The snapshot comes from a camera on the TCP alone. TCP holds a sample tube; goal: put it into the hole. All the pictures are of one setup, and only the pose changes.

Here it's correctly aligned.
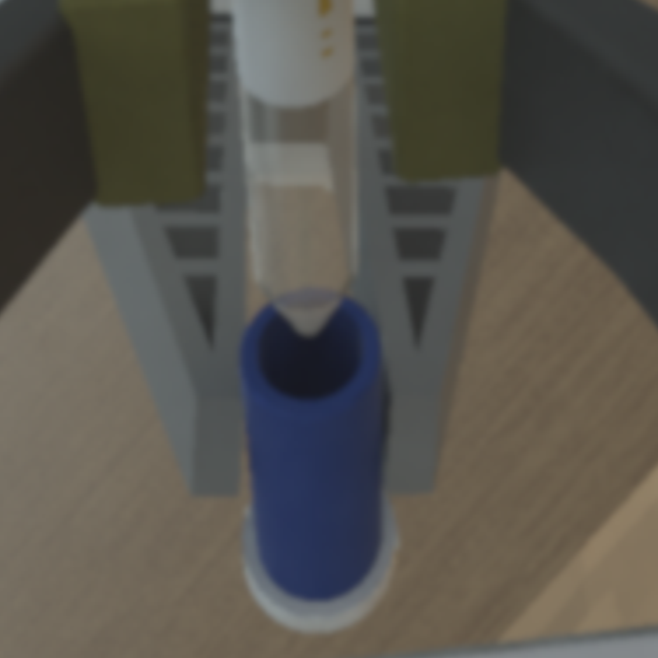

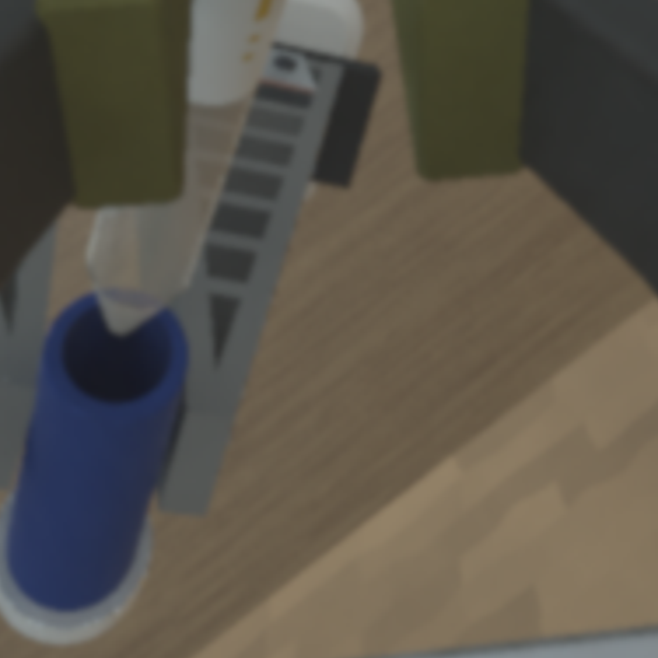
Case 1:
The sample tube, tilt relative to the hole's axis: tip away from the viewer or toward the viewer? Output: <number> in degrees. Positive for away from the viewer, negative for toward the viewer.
0

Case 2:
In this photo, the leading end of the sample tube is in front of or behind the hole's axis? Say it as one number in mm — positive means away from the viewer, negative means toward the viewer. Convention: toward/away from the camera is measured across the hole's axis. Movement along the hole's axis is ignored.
0.3
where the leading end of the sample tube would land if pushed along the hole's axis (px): (114, 346)
